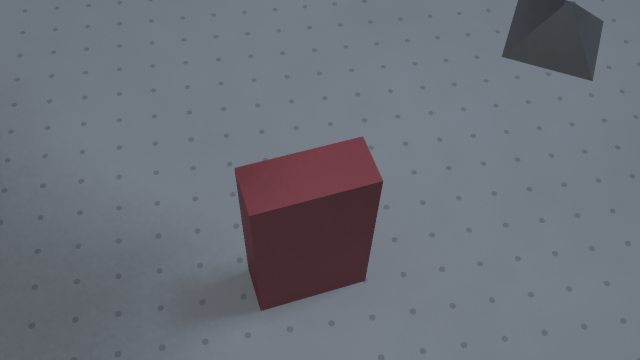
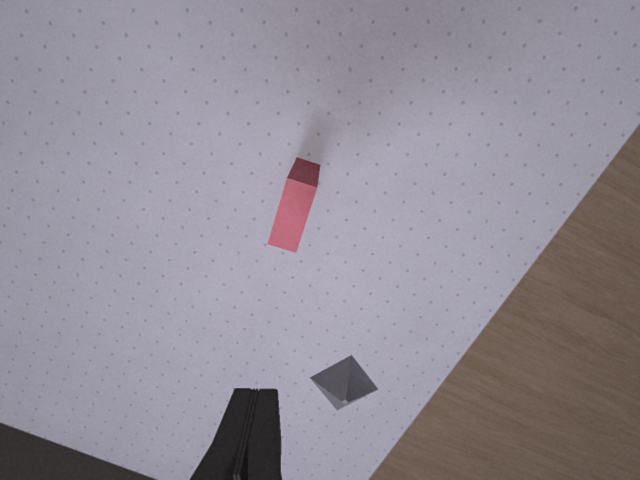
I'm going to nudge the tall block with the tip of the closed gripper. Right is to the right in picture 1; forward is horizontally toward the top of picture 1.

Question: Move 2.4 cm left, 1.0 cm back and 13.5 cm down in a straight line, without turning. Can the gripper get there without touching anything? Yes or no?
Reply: No
